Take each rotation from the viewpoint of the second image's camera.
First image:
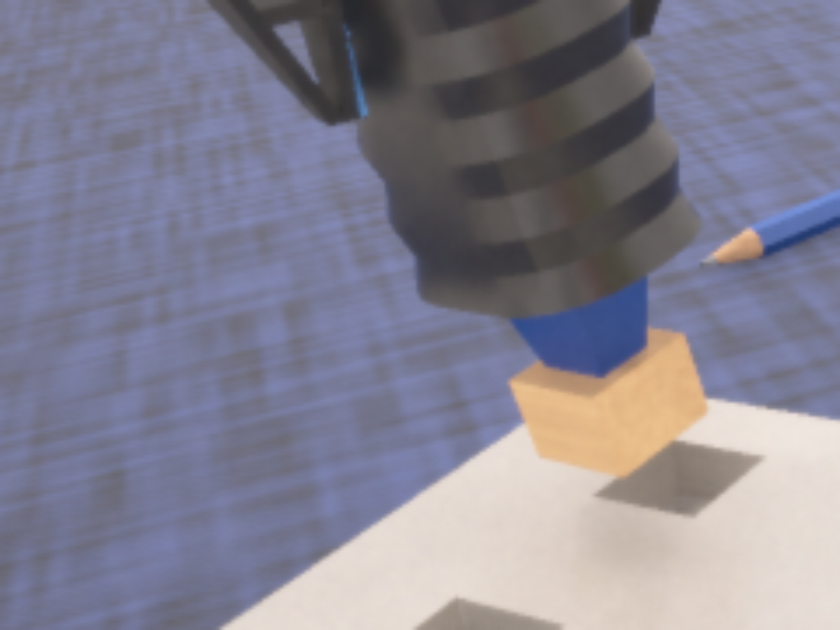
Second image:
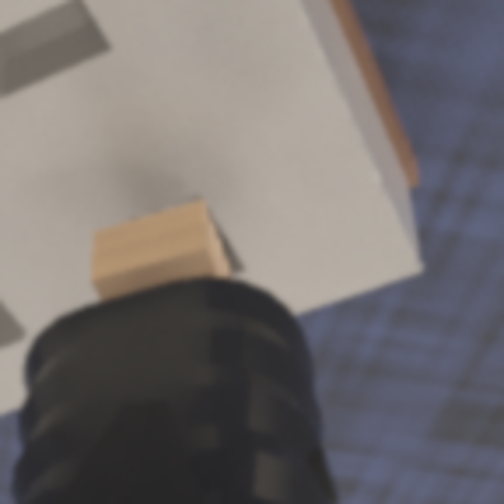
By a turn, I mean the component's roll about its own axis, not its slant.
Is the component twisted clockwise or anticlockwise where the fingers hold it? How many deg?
anticlockwise, 13.5°
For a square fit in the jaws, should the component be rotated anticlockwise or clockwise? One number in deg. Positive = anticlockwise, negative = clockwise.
-13.5
